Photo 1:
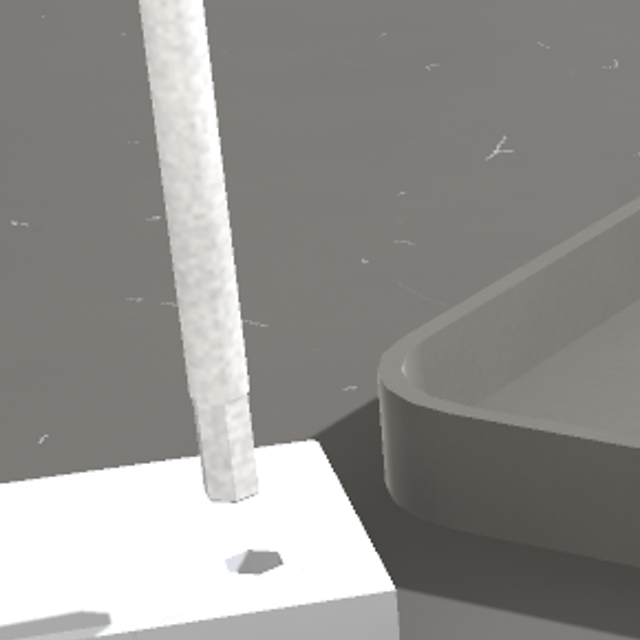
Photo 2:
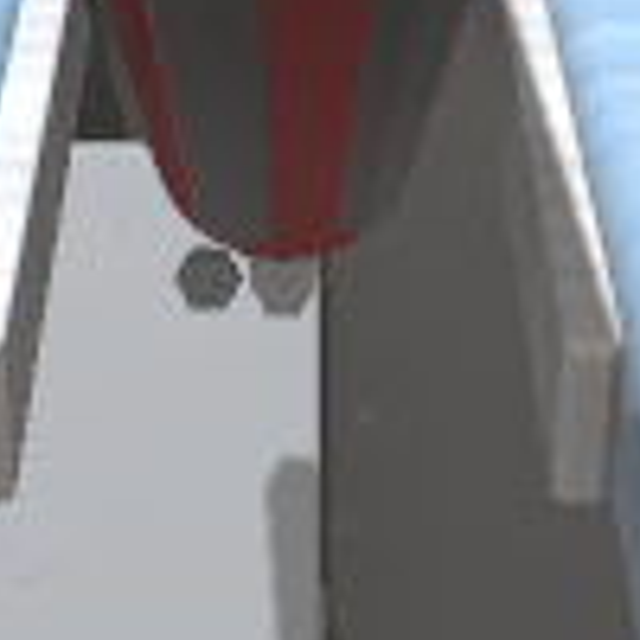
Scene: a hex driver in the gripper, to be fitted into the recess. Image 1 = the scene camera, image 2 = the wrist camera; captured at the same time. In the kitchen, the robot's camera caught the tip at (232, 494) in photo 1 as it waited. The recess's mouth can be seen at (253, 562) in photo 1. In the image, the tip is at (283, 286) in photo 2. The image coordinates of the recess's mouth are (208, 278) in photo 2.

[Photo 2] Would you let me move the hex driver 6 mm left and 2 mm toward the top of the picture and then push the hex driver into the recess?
Yes. It's already straight, so go ahead.
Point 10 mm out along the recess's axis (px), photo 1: (244, 465)
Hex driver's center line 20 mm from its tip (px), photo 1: (206, 286)
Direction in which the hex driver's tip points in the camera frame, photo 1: [0.04, 0.92, 0.40]
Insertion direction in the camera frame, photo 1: [0.02, 0.91, 0.42]
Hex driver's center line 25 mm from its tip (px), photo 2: (283, 235)
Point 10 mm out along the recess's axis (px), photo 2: (208, 258)
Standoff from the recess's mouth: 10 mm
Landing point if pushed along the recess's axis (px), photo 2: (280, 304)
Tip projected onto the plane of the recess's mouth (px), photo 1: (242, 591)
